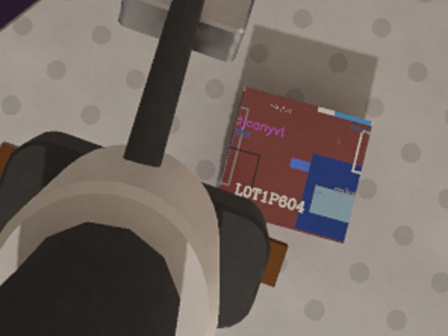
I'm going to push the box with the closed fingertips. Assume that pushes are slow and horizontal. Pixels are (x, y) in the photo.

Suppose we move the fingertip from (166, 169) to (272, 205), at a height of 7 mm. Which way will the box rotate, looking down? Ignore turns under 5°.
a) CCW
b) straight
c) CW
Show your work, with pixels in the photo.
In the photo, it goes mostly right.
The center of mass is at (292, 162).
The push's line passes below the center of mass.
Pushing right, below the center of mass, turns it counterclockwise.
Answer: a
